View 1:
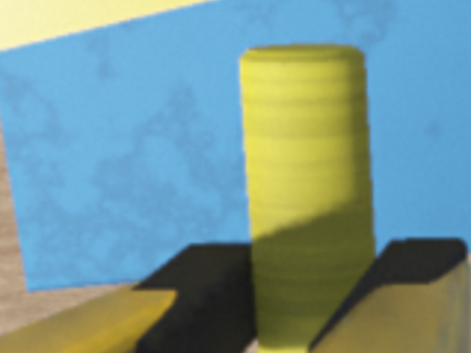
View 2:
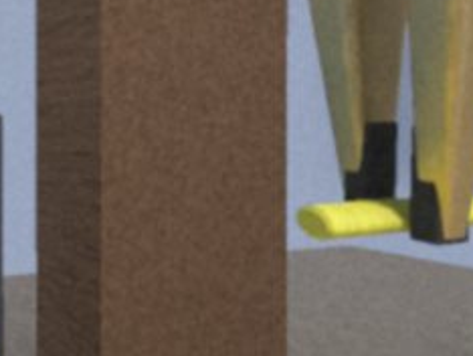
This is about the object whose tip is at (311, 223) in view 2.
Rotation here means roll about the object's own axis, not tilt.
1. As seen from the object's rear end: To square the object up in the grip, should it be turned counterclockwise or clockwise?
Clockwise
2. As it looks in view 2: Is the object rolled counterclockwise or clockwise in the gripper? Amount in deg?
6° clockwise
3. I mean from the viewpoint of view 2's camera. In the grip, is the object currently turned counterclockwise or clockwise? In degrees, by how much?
6° clockwise
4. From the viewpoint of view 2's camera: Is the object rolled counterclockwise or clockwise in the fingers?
Clockwise
